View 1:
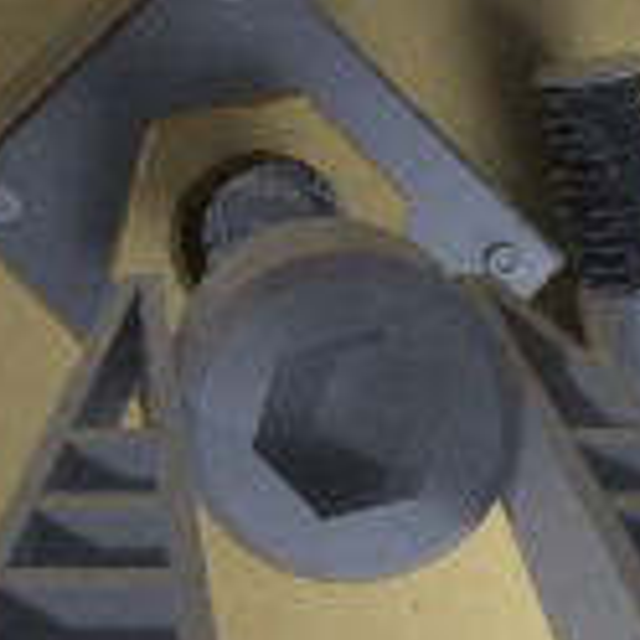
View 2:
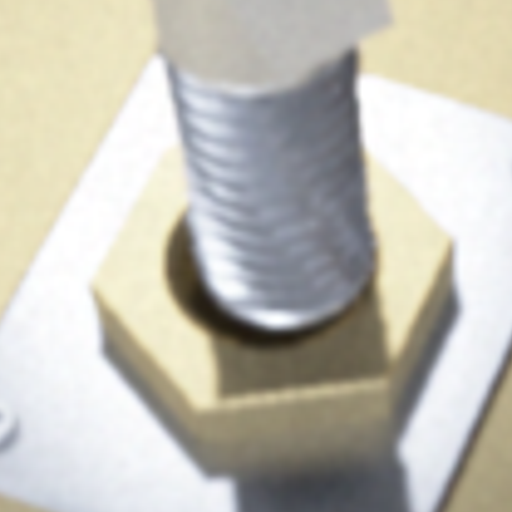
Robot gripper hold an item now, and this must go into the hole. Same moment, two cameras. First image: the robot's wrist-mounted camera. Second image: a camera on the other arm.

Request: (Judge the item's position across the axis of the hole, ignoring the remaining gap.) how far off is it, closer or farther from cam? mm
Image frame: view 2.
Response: closer, 1 mm

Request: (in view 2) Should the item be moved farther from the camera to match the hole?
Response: Yes

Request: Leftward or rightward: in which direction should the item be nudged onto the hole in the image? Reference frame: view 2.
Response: Leftward
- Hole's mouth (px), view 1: (260, 240)
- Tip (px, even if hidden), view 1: (275, 234)
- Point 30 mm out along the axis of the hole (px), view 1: (299, 314)
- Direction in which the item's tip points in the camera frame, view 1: [0.05, -0.07, 1.00]
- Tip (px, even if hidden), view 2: (287, 258)
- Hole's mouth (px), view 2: (271, 258)
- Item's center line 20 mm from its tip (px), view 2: (266, 101)
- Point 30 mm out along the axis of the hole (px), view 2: (242, 24)
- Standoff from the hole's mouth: 1 mm
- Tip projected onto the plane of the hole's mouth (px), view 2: (288, 266)
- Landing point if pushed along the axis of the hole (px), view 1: (273, 231)
